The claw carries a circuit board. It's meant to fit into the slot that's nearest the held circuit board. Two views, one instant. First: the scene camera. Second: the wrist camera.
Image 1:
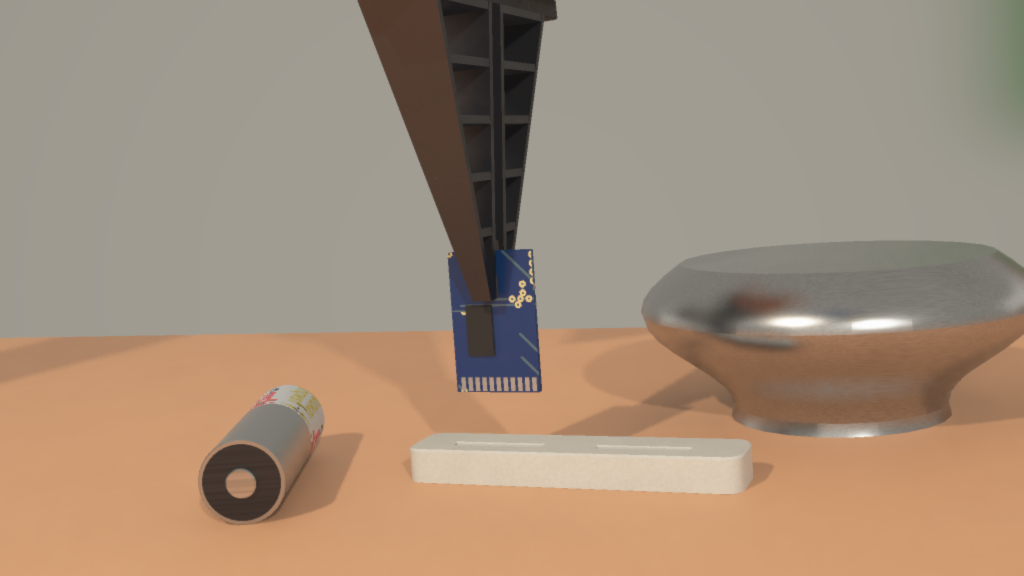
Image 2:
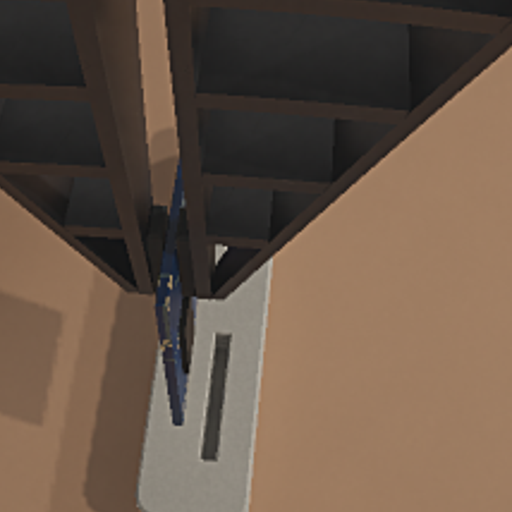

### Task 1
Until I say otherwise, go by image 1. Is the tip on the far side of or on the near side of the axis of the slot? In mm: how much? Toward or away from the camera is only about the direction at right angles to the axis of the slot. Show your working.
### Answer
Image 1: tip at [499, 391], slot at [497, 444]
Image 2: tip at [186, 360], slot at [215, 394]
Let g be the gap along the axis, d the offset away from image 1's camera, and s the offset to the right in image 1
s ≈ 1.5 mm
In image 1 it looks 13.7 mm out along the axis: 0.97 g + 0.23 d = 13.7
In image 2 it looks -4.5 mm across the axis (right is positive): -0.97 d - 0.24 s = -4.5
Solving: g = 13.1 mm, d = 4.3 mm
=> far side, 4.3 mm
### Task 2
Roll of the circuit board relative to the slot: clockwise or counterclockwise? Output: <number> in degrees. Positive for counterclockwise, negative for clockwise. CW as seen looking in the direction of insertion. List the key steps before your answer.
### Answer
Across its tip, its midline runs from [458, 391] to [541, 392]
Matched to the slot, that would run from [459, 391] to [541, 392]
So it's rolled about 1° counterclockwise
=> 1
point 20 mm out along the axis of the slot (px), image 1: [492, 369]
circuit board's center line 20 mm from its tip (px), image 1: [494, 317]
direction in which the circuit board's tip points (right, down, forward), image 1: [0.07, 0.99, 0.11]
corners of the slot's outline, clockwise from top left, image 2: [215, 332], [230, 334], [216, 460], [199, 459]
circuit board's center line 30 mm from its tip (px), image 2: [176, 258]
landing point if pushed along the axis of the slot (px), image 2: [189, 393]
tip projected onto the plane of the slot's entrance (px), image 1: [502, 440]
